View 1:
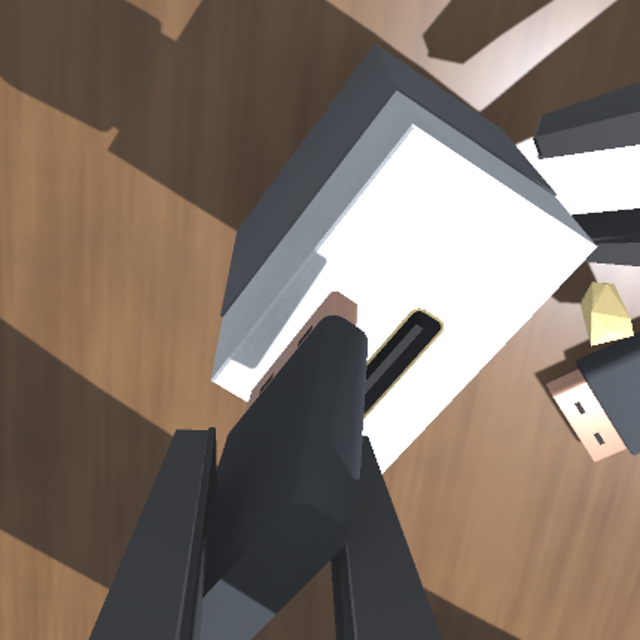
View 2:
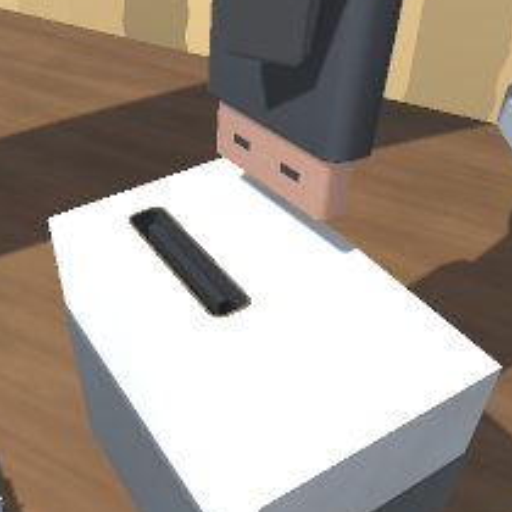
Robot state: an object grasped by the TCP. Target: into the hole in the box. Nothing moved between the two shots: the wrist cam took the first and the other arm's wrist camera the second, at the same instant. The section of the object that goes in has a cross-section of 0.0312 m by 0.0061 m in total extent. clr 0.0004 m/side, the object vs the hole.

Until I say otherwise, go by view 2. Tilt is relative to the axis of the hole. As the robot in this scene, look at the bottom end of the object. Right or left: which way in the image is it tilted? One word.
left
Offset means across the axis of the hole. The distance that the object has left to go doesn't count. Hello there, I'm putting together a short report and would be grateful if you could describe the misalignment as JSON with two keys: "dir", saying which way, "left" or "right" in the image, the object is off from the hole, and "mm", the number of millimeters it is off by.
{"dir": "right", "mm": 16.0}
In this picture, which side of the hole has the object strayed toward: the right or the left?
It has strayed toward the right.
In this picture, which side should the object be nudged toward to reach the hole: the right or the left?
It should be nudged toward the left.
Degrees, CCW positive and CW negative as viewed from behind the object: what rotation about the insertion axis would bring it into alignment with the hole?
-2°
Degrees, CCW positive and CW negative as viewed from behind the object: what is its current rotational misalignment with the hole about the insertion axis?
2°
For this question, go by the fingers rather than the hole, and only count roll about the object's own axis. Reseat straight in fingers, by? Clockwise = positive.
-32°
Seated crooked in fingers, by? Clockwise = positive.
+32°
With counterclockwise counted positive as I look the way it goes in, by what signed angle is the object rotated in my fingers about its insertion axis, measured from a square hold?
-32°
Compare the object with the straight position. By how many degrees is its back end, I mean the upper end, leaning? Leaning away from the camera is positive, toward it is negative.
+7°
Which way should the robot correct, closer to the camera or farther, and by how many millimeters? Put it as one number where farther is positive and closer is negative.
-11.9 mm
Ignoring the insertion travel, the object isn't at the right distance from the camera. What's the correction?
Bring it closer to the camera.
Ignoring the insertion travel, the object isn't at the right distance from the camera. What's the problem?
It's too far from the camera.
